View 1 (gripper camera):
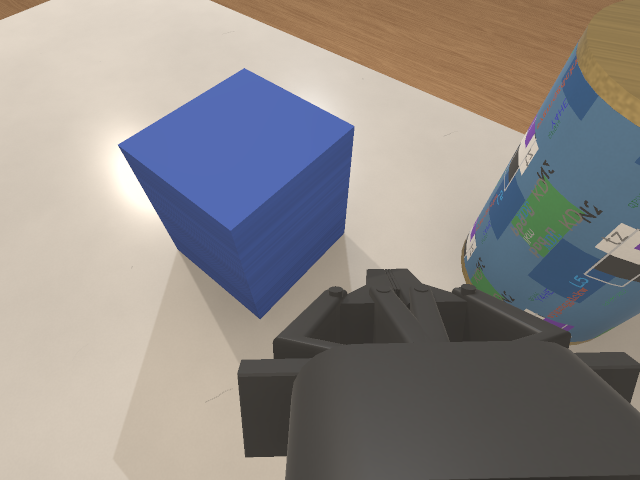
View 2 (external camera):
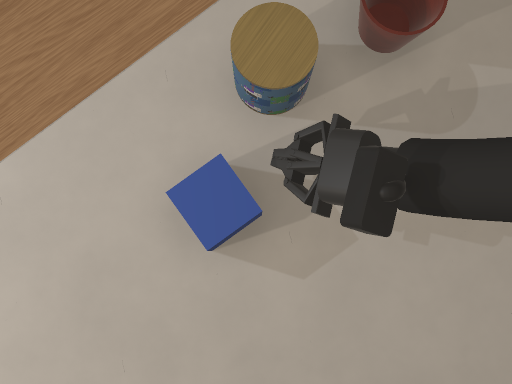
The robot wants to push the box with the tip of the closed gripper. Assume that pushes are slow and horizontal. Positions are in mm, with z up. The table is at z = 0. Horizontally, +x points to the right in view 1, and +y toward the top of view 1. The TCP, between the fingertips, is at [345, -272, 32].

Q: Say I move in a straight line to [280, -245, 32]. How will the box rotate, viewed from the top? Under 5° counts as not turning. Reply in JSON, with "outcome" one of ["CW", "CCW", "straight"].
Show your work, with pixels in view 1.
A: The push goes from [386, 292] to [226, 234].
In view 1, it goes mostly left.
The center of mass is at [252, 197]. Projected to the push's height, it's at [253, 202].
The push's line passes below the center of mass.
Pushing left, below the center of mass, turns it clockwise.
Answer: {"outcome": "CW"}

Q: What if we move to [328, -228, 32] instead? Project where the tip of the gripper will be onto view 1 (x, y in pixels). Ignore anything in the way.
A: [337, 204]

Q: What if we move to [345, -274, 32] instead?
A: [386, 297]

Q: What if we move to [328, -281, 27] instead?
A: [341, 319]

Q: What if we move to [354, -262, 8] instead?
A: [394, 296]

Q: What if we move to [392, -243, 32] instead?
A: [488, 230]

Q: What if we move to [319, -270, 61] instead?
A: [317, 245]

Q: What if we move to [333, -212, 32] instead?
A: [348, 177]

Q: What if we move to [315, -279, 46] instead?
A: [305, 291]
